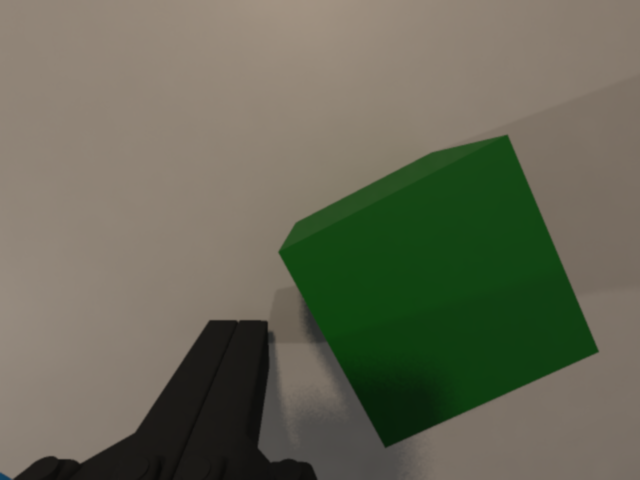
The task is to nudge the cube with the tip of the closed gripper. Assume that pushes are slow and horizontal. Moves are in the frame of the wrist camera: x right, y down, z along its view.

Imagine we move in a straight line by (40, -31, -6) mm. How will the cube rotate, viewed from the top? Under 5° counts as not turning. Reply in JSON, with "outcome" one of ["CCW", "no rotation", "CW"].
{"outcome": "CW"}
